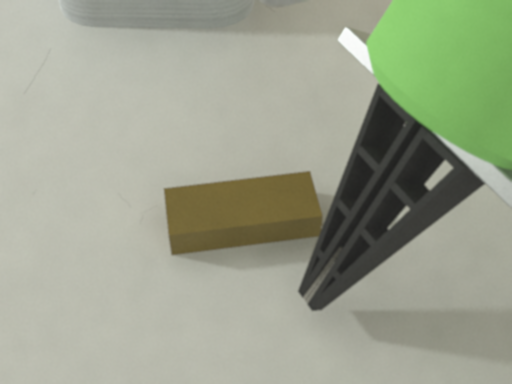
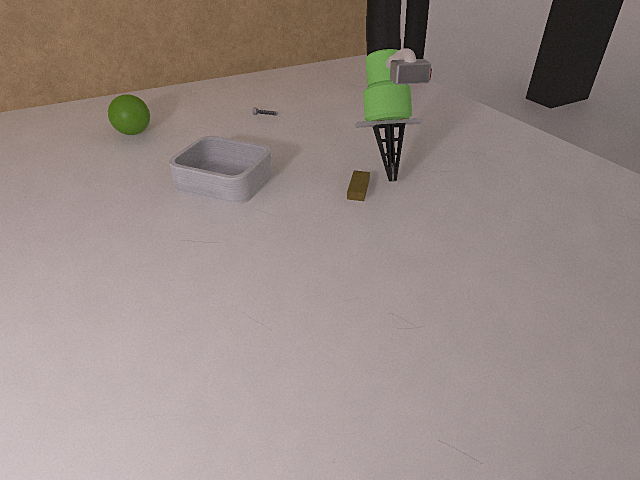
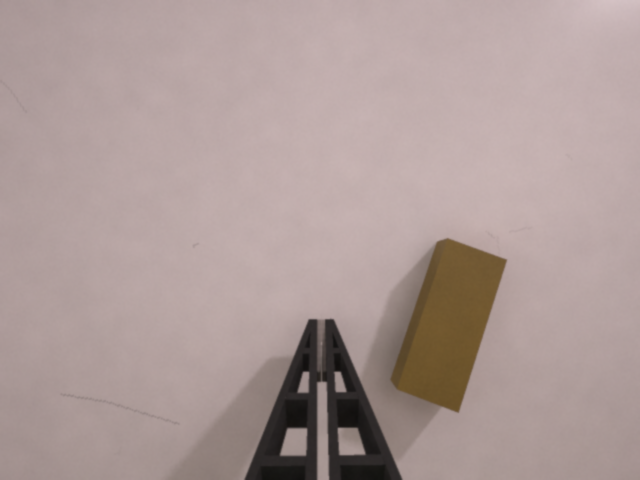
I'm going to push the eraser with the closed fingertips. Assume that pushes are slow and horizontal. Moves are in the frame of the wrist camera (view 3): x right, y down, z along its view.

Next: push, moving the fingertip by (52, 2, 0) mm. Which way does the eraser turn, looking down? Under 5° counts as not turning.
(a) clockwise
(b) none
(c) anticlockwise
c
